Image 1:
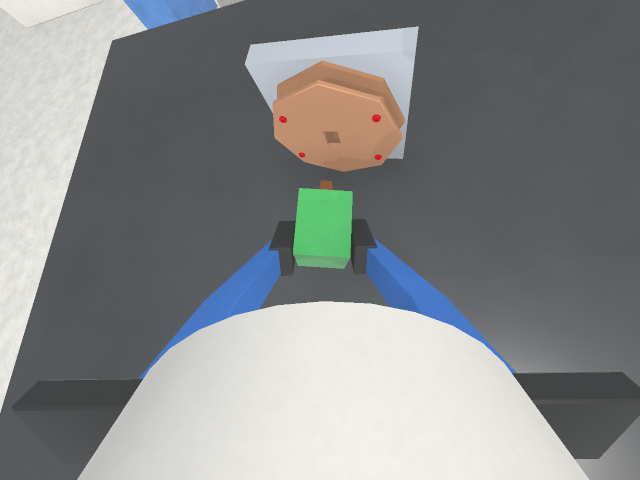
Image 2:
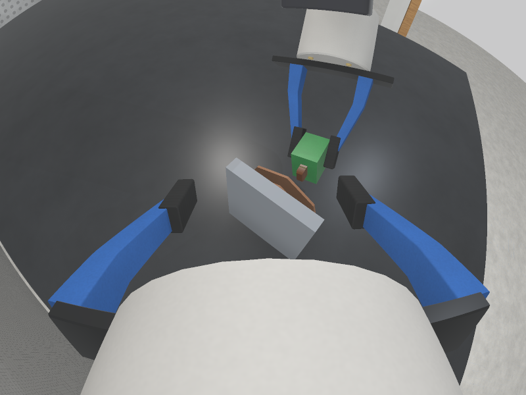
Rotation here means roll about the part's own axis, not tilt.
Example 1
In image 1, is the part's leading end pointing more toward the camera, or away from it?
Away
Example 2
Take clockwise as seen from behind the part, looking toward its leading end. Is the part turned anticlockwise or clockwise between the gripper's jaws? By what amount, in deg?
1 degree clockwise
